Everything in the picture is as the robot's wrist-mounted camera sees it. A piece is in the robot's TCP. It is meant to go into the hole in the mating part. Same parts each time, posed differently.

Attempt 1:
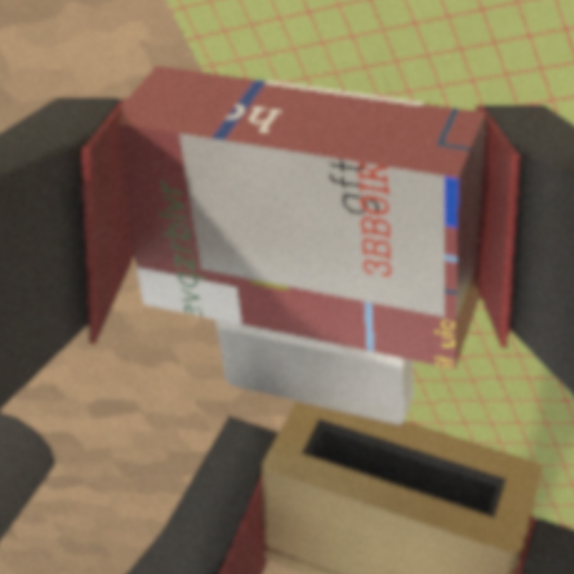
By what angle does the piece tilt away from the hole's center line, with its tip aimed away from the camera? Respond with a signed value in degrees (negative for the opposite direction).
-2

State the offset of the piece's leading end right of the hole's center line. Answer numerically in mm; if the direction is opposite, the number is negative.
-13
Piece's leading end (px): (318, 393)
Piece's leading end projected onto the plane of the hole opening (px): (317, 439)
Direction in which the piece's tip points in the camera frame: [0.05, 0.81, 0.58]

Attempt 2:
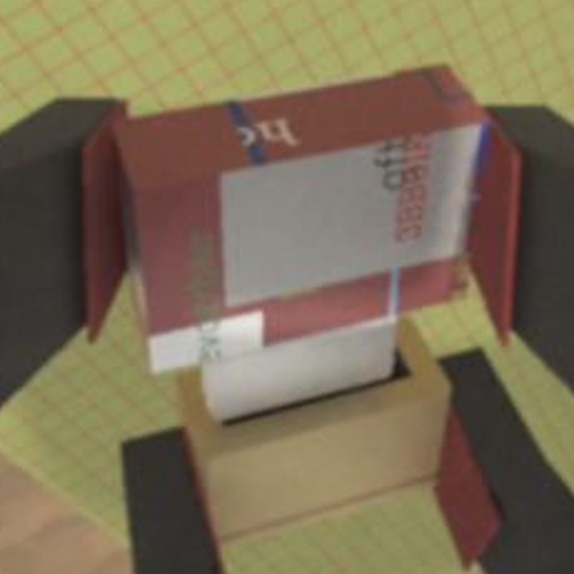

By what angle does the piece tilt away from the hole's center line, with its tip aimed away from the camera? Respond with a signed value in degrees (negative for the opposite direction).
0

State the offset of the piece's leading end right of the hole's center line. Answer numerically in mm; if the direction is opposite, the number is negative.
-2
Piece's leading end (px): (298, 387)
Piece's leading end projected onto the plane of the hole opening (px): (298, 397)
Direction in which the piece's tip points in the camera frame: [-0.03, 0.79, 0.61]

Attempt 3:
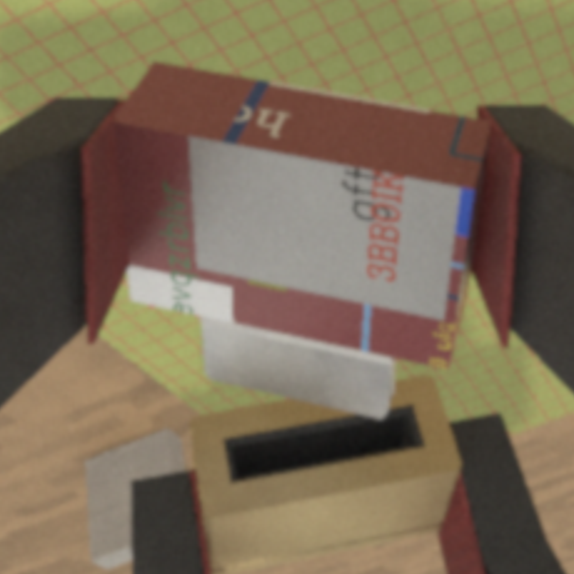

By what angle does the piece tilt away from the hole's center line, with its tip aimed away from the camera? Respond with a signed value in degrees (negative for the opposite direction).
-11

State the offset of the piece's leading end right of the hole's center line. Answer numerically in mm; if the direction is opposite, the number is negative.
-4
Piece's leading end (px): (298, 387)
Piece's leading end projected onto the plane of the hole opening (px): (296, 418)
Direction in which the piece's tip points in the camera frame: [-0.03, 0.79, 0.61]

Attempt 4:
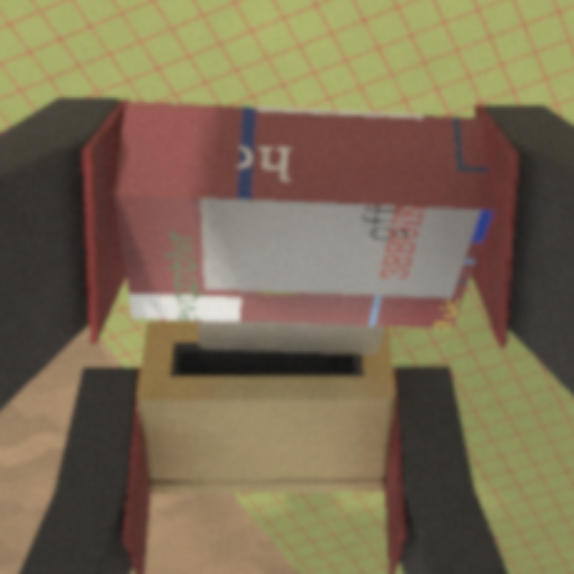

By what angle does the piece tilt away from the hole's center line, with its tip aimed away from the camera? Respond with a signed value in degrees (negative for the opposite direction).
16

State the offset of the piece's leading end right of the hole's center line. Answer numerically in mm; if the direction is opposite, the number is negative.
3
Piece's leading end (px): (289, 337)
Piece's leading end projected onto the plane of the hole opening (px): (289, 358)
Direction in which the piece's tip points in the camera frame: [-0.08, 0.59, 0.81]
